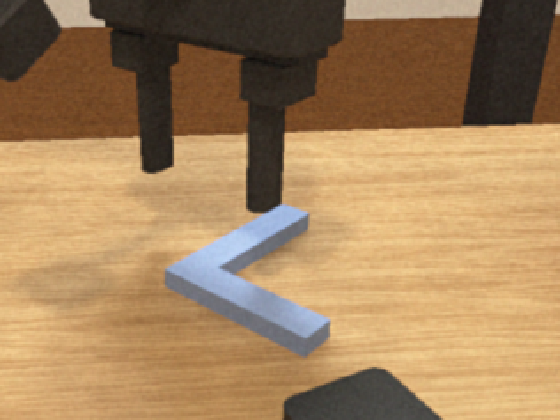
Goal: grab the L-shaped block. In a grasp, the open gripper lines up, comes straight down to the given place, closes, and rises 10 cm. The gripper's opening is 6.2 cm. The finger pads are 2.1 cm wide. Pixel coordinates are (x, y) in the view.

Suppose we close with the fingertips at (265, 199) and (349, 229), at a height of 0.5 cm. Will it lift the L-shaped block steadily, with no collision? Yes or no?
No
